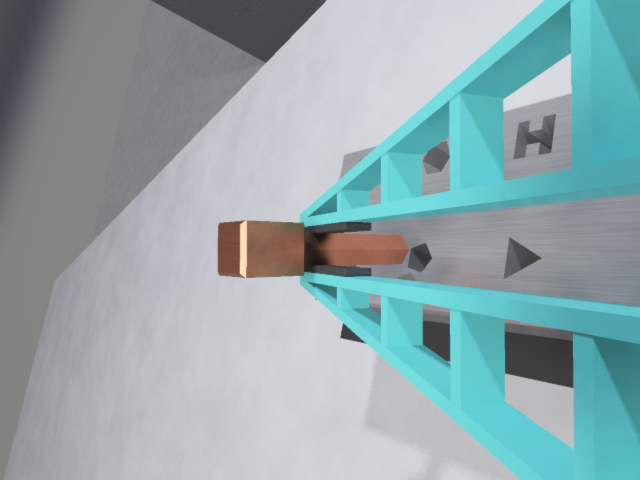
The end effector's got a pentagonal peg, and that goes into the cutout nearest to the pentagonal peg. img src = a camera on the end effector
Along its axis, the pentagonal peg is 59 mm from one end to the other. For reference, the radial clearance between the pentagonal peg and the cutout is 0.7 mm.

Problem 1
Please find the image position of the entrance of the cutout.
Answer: [419, 258]

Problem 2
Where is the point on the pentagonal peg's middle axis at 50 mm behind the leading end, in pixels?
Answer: [261, 249]

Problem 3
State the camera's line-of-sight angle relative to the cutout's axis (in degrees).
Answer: 45°

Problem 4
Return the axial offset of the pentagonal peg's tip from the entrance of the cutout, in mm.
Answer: 10.7 mm

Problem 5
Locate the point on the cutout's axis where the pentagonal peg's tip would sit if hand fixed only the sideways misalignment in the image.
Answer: [396, 249]

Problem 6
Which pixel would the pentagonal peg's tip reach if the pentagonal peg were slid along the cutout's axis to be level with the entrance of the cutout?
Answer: [421, 257]

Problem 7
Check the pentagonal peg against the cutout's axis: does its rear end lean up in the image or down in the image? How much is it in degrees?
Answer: Down, 13°

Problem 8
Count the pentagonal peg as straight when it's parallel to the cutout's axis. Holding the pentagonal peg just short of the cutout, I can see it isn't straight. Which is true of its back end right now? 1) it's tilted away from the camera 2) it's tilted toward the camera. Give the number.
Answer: 2

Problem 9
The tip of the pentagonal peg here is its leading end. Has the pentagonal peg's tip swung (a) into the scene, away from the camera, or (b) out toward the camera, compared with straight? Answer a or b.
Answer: a

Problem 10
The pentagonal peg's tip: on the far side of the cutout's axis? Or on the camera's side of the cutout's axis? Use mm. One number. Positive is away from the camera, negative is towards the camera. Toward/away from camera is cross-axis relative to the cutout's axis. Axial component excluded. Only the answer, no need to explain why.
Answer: -1.1
